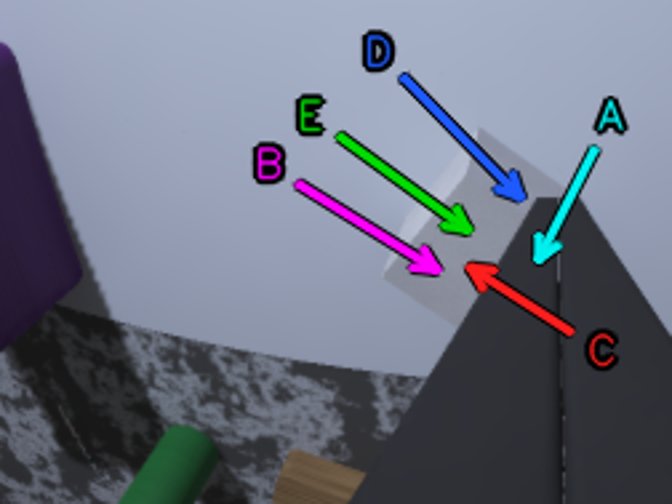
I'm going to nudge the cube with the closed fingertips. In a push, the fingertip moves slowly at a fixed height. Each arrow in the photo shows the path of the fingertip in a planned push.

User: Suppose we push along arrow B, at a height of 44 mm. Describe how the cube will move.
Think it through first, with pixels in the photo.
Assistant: The push goes from [299, 184] to [436, 269].
In the photo, it goes mostly right.
The center of mass is at [488, 237]. Projected to the push's height, it's at [484, 261].
The push's line passes below the center of mass.
Pushing right, below the center of mass, turns it counterclockwise.
Answer: It slides, and turns counterclockwise by about 25° (seen from above).
